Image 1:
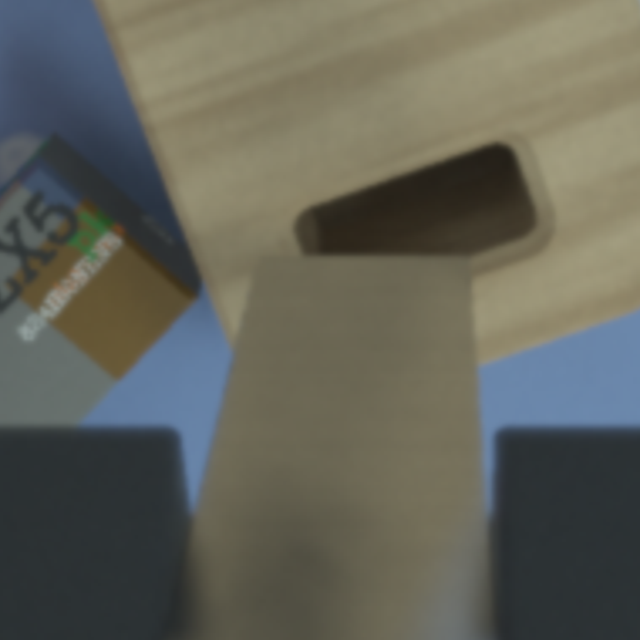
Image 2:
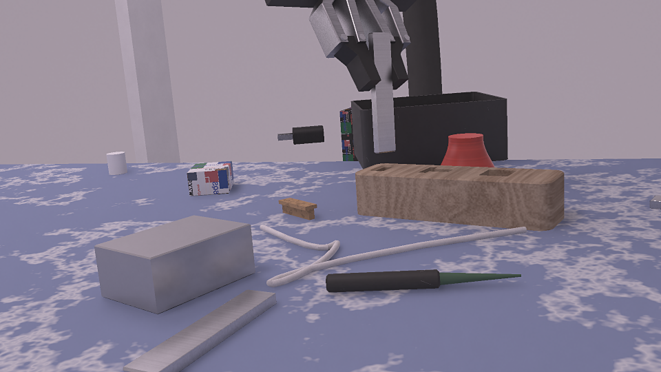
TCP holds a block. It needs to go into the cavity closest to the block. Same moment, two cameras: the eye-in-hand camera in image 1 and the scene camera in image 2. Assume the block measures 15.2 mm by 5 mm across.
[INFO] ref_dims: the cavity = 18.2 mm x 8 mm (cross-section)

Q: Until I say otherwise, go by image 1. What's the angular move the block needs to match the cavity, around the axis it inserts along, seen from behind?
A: 19 degrees counterclockwise
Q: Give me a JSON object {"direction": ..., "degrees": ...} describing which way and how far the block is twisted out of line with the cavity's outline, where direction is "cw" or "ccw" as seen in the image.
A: {"direction": "cw", "degrees": 19}
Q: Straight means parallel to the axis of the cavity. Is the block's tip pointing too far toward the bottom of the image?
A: No
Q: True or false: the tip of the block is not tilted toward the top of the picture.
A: False
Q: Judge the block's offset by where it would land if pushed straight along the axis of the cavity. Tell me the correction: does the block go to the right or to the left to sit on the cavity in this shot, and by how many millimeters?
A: To the right, 4.3 millimeters
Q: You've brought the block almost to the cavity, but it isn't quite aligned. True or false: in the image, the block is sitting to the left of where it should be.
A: True
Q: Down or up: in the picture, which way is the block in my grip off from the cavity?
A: down
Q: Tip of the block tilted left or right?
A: Right
